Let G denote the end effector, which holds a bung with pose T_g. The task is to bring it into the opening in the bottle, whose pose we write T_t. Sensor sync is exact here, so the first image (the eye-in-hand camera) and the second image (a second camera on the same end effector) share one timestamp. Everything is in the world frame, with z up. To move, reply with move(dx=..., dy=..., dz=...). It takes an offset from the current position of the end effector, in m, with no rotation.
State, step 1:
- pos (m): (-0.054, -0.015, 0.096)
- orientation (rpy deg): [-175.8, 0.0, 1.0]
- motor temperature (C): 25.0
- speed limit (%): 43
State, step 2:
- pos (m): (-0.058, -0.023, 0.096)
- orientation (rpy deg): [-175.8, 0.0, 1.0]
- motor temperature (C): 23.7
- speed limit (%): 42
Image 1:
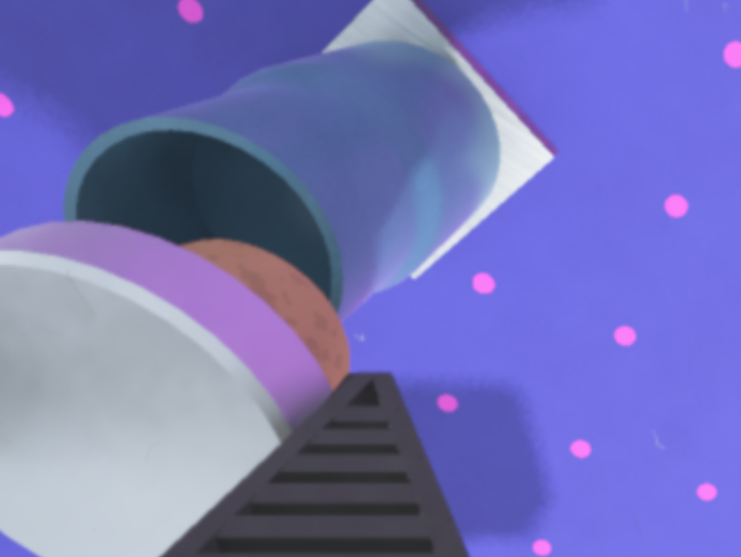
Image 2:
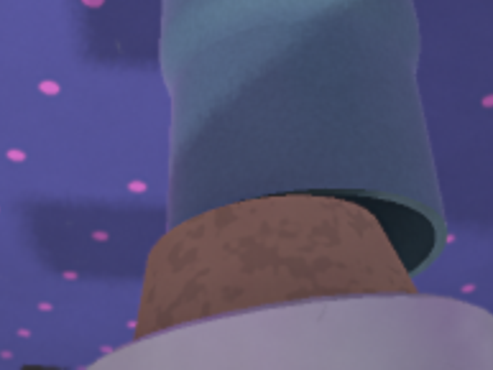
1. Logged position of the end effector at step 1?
(-0.054, -0.015, 0.096)

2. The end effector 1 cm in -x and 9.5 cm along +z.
move(dx=-0.010, dy=0.000, dz=0.095)
